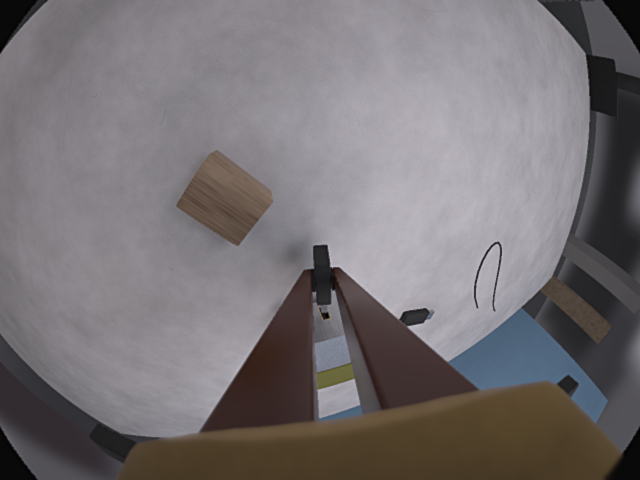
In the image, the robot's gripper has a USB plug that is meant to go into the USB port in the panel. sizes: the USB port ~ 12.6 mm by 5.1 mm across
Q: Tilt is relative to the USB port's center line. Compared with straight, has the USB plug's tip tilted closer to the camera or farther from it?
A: Farther from the camera.

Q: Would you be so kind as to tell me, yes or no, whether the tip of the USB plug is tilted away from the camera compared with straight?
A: Yes

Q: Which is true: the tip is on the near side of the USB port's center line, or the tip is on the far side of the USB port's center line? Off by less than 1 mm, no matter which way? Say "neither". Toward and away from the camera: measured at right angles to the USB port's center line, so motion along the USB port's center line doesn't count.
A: neither

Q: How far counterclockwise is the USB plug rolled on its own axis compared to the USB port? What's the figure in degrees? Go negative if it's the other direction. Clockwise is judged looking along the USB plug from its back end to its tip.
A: -12

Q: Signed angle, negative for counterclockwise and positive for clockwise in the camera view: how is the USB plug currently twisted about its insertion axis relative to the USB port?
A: 12°

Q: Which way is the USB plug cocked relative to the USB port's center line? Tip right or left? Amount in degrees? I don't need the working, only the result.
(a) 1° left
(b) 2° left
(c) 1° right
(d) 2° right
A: b
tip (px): [323, 305]
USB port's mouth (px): [324, 312]
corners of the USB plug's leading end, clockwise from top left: [319, 299], [326, 298], [327, 312], [321, 312]
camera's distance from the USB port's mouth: 16.6 cm
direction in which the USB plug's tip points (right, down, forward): [0.04, 0.79, 0.61]
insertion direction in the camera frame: [0.08, 0.87, 0.49]
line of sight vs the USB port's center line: 42°
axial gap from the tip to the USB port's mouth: 7.6 mm
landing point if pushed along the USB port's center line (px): [324, 312]
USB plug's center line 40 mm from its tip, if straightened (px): [318, 257]
